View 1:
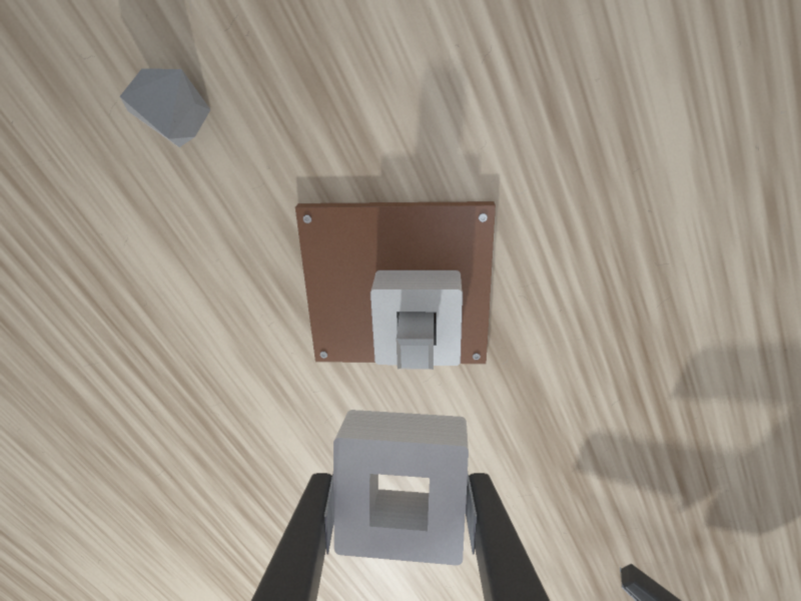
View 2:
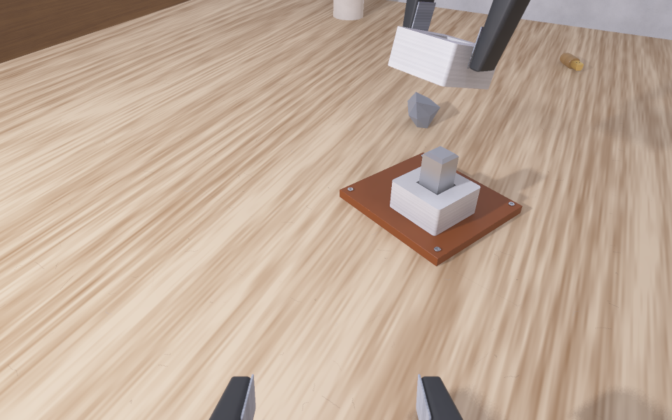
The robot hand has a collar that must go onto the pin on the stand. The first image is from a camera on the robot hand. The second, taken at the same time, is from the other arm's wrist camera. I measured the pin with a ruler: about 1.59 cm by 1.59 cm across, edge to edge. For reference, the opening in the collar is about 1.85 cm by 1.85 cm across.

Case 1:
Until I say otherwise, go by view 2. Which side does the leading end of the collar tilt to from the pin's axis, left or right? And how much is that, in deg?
left, 8.3 degrees
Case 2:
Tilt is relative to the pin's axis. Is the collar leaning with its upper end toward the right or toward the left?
Its upper end is leaning toward the right.
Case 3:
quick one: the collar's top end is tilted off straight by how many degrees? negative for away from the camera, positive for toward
-13.6°
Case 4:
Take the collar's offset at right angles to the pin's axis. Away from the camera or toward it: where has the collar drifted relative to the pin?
Toward it
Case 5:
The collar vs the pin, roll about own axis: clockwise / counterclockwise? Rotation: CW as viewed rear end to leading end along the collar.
clockwise
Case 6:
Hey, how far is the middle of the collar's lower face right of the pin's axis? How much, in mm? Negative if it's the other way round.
-8.6
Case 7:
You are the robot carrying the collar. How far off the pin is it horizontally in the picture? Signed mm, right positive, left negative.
-8.6 mm
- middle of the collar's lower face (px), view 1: (404, 467)
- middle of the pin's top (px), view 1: (414, 357)
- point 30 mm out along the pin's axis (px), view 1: (411, 402)
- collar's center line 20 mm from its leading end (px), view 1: (399, 501)
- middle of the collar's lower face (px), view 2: (438, 77)
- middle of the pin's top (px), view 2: (441, 152)
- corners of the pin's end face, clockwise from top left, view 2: (427, 151), (440, 145), (454, 153), (442, 159)
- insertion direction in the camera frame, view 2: [-0.02, 0.80, 0.60]
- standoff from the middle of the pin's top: 51.0 mm
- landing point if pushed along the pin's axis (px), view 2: (426, 157)
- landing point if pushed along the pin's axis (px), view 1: (411, 379)
